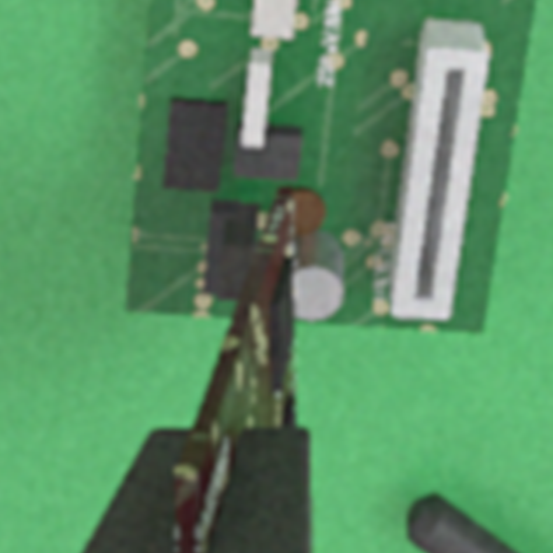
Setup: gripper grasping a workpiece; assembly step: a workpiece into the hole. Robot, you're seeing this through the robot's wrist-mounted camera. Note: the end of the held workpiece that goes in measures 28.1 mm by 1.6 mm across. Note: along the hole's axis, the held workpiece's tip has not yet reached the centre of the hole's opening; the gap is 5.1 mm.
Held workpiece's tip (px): (288, 315)
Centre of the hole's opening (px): (438, 187)
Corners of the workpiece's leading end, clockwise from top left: (278, 185), (293, 185), (297, 444), (283, 444)
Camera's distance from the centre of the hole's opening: 16.1 cm
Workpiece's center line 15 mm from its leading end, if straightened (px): (284, 413)
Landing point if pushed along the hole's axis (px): (289, 286)

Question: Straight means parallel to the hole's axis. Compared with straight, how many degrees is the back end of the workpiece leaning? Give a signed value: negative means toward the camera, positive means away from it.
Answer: -14°

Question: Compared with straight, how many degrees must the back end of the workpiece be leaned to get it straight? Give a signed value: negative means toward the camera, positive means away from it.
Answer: +14°

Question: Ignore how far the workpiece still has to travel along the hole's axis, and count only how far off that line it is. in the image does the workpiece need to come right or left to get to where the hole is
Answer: right

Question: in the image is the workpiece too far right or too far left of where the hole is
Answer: too far left

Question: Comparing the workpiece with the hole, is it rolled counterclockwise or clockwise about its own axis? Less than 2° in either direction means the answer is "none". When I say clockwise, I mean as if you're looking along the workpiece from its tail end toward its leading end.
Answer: Counterclockwise

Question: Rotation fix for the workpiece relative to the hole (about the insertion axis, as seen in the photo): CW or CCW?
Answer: CW

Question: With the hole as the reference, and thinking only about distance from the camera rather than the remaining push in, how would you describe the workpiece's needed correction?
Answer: Closer to the camera

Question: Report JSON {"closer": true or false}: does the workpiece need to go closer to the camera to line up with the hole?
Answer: {"closer": true}

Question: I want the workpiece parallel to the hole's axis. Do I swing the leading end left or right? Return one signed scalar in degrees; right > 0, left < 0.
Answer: -4

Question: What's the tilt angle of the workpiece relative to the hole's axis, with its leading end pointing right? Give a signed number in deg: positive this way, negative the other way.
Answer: 4
